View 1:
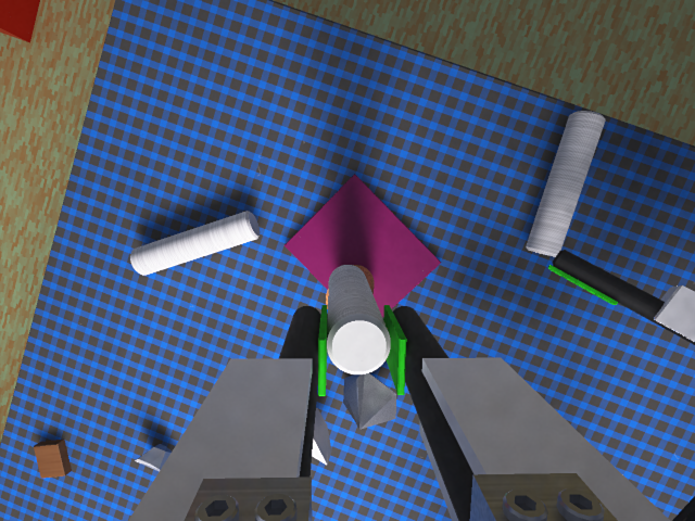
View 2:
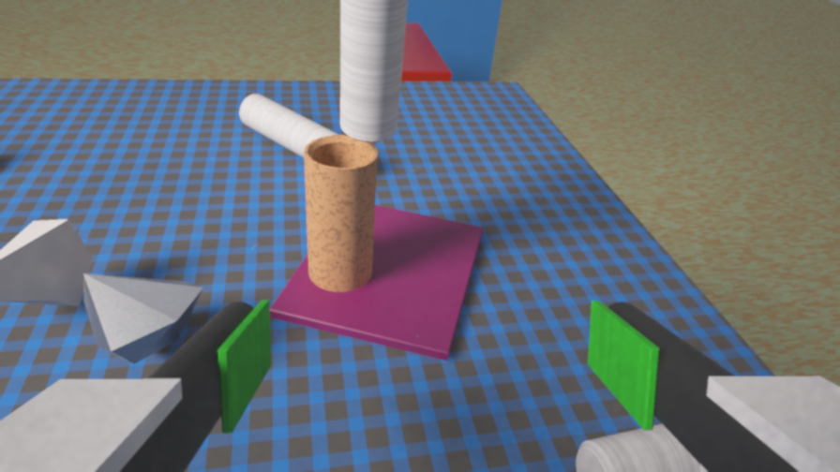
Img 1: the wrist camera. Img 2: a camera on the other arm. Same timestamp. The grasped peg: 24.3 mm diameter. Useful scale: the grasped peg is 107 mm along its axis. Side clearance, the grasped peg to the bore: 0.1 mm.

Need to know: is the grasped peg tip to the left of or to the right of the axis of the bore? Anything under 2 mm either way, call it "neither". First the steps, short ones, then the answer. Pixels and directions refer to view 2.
Tip at [368, 128], bore at [341, 151]
Gap along the axis ≈ 8.2 mm
Pushed straight in, it lands at [368, 145]
Its miss has a component of 27.0 px to the right
Scale that way ≈ 2.32 px/mm
Offset = 27.0 / 2.32 = 11.6 mm
So: right
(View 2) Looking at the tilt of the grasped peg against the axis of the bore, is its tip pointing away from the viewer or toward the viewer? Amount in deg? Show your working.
If it were straight, the grasped peg would be seen about 64° from end-on
It's seen about 56° from end-on
Its back end leans 64 - 56 = 8° toward the viewer, so its tip points away from the viewer
So: away, 8 degrees
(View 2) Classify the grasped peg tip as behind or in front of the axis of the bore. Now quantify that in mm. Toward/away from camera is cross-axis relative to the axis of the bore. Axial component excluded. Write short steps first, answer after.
View 2: tip at [368, 128], bore at [341, 151]
View 1: tip at [347, 282], bore at [348, 300]
Let g be the gap along the axis, d the offset away from view 2's camera, and s the offset to the right in view 2
s ≈ 11.6 mm
In view 2 it looks 9.9 mm out along the axis: 0.88 g + 0.47 d - 0.01 s = 9.9
In view 1 it looks -4.8 mm across the axis (right is positive): -1.0 d + 0.1 s = -4.8
Solving: g = 8.2 mm, d = 6.0 mm
So: behind, 6.0 mm
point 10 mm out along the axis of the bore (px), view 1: [347, 303]
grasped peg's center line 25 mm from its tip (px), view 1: [349, 292]
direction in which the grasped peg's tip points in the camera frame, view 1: [-0.04, -0.17, 0.99]
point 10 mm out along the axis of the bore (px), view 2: [341, 129]
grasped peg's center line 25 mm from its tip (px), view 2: [371, 76]
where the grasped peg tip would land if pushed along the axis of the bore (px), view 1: [348, 280]
